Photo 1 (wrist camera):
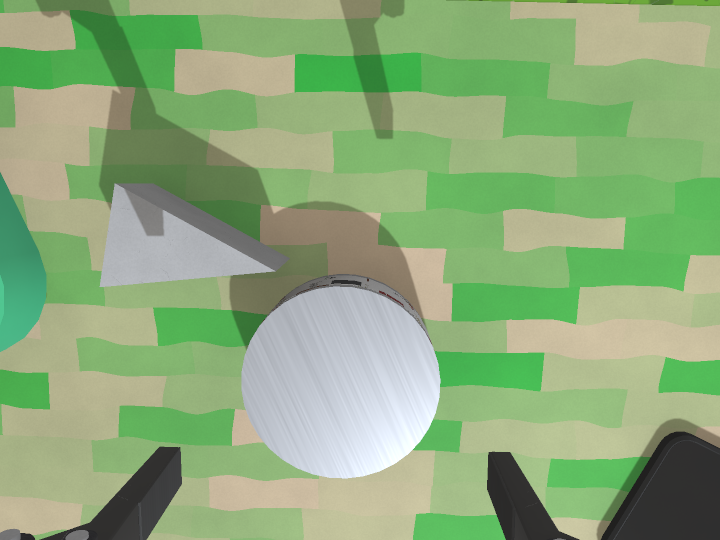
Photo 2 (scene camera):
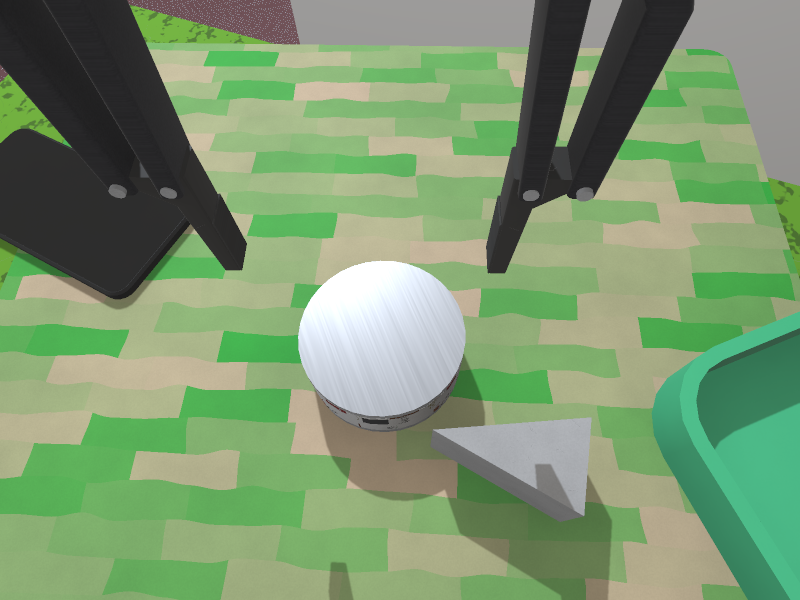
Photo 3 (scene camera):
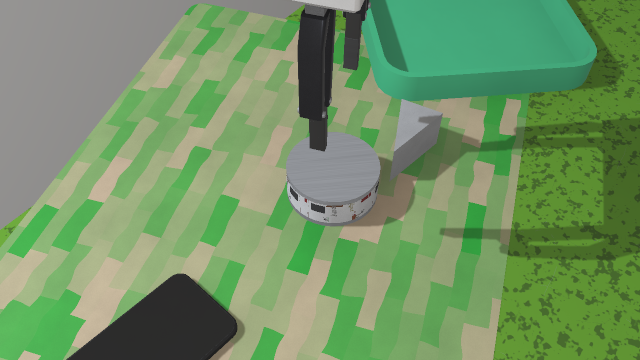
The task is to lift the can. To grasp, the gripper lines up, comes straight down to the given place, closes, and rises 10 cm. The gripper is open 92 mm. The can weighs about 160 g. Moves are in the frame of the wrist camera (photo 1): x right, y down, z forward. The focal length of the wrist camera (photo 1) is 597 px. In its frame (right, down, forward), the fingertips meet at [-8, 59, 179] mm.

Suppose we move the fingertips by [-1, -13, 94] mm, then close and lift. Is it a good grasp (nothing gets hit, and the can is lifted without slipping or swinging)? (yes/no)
yes

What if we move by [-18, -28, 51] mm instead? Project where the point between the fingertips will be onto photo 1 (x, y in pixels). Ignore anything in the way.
[293, 350]

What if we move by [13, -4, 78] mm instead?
[372, 398]
